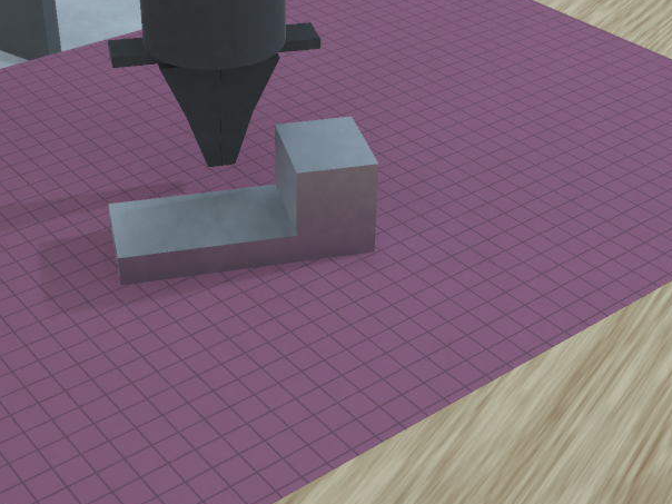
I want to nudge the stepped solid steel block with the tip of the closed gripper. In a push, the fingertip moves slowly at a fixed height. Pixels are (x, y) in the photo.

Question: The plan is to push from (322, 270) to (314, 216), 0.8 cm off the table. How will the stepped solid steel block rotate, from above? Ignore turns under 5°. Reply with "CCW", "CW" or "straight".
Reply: CCW
